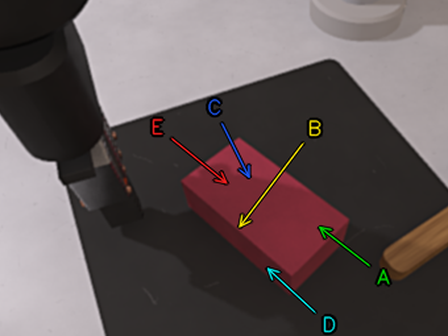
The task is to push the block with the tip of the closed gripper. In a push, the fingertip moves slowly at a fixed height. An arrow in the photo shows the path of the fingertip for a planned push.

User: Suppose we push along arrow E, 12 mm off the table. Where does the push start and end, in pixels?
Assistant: From (171, 138) to (226, 182)

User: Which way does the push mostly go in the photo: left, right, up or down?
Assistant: right

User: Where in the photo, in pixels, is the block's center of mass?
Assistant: (263, 212)

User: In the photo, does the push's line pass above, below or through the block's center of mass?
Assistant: Through it

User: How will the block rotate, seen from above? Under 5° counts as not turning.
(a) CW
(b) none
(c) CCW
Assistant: b
